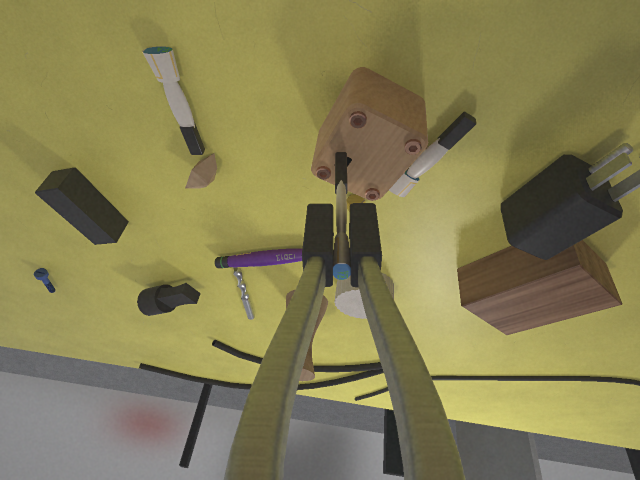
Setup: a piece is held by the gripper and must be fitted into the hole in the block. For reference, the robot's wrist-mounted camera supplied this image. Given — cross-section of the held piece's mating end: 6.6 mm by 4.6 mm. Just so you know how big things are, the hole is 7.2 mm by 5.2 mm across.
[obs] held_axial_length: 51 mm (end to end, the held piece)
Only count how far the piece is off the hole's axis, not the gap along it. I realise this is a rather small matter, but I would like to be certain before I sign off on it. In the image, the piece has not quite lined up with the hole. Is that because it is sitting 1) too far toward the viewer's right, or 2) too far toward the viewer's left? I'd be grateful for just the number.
2

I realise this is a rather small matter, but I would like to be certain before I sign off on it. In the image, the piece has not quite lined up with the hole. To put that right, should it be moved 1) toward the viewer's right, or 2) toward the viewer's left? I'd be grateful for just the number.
1

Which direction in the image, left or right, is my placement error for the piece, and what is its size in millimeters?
Left, 1.1 mm

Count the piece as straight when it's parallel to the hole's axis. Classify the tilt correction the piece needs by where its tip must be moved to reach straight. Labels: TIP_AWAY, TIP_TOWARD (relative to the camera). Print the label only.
TIP_AWAY

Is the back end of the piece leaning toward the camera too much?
No

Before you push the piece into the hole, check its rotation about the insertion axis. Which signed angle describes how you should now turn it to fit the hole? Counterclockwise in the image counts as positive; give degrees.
-27°

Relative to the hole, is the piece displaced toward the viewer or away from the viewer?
Toward the viewer

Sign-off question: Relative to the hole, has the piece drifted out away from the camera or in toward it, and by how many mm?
In toward the camera, 3.0 mm

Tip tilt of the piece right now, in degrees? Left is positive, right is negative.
+6°

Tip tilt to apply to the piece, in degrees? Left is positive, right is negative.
-6°
